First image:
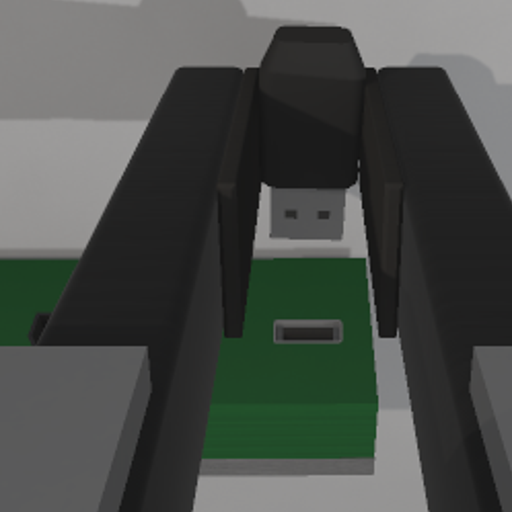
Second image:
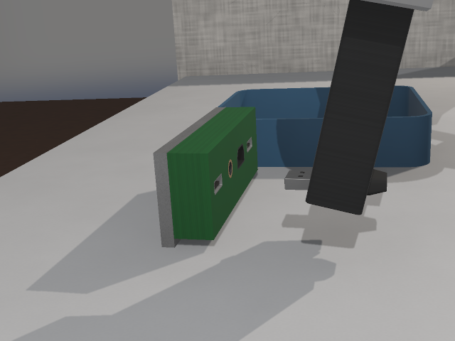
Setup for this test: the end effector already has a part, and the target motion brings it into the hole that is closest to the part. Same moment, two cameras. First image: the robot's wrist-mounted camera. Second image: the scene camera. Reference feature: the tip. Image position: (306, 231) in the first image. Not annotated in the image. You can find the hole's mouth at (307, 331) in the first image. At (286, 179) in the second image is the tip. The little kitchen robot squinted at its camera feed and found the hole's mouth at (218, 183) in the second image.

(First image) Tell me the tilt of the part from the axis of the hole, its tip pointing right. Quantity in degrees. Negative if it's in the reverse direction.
-2
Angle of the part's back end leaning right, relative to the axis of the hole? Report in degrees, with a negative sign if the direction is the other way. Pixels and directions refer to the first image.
2
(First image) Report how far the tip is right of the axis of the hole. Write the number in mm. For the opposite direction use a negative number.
-0.2
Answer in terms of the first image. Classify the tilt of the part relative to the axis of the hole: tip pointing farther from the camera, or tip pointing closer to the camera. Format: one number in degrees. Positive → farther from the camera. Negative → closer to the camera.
0
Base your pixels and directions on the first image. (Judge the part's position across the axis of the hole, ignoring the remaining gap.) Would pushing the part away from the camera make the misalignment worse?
No
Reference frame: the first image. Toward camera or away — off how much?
2.2 mm toward the camera.
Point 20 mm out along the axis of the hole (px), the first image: (307, 254)
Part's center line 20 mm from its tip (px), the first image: (310, 134)
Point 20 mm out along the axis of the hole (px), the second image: (267, 184)
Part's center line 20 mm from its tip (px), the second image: (339, 180)
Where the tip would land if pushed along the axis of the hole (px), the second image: (218, 178)
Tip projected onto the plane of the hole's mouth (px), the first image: (306, 340)
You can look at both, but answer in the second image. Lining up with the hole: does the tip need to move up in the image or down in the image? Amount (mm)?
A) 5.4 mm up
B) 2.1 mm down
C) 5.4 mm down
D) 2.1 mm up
B
